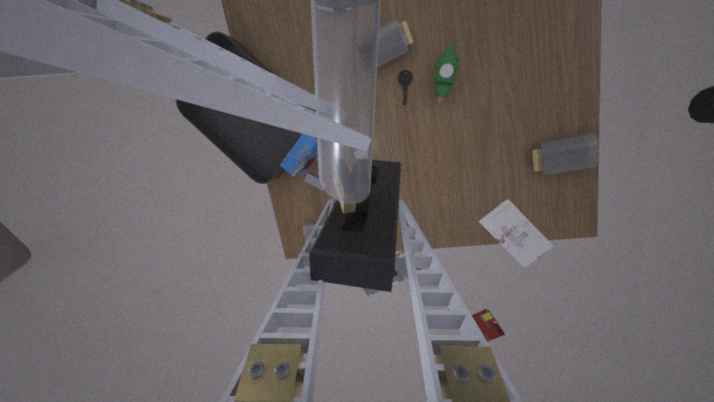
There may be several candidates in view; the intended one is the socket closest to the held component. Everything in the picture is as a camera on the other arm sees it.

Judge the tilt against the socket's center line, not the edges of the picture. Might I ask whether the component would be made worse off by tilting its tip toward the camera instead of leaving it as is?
No
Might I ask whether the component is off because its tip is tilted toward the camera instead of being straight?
No
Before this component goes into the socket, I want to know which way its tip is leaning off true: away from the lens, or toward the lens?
Away from the lens
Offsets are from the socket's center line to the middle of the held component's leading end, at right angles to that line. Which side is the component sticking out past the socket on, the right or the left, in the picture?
left
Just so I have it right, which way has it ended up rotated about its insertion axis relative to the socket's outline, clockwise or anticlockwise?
Anticlockwise
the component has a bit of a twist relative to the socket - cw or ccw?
ccw
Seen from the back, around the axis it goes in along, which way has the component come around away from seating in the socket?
Counterclockwise
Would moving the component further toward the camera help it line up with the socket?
No
